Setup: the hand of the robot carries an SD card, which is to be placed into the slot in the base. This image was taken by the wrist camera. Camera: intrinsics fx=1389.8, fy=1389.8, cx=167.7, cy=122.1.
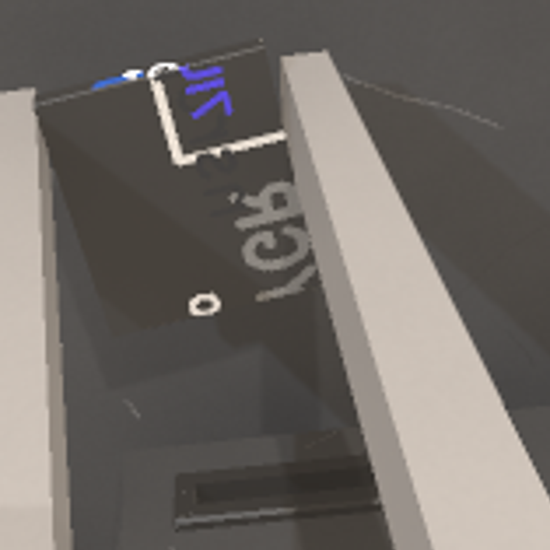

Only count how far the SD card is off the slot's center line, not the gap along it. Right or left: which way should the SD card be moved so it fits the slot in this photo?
right

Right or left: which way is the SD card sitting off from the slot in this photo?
left

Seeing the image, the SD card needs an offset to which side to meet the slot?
The right

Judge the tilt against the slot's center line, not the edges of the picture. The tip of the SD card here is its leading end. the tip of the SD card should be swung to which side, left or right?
left

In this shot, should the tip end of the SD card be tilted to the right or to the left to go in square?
It should be tilted to the left.

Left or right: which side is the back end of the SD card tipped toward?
Left

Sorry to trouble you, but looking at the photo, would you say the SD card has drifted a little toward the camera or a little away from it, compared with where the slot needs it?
away

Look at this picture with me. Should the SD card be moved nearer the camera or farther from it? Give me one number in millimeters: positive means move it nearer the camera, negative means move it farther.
+6 mm

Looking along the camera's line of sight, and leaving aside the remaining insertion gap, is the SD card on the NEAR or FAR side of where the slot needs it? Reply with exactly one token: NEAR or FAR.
FAR

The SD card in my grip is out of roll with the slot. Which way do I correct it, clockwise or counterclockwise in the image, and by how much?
Clockwise, by 5.9°.

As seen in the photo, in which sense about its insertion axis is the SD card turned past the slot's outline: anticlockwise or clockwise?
anticlockwise

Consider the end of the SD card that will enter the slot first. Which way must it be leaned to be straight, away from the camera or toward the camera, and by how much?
Toward the camera, 3.9°

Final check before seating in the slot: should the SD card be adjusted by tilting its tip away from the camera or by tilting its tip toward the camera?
It should be adjusted by tilting its tip 3.9° toward the camera.

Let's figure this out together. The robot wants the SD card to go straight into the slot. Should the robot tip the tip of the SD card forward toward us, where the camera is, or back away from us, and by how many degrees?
Forward toward us, 3.9 degrees.
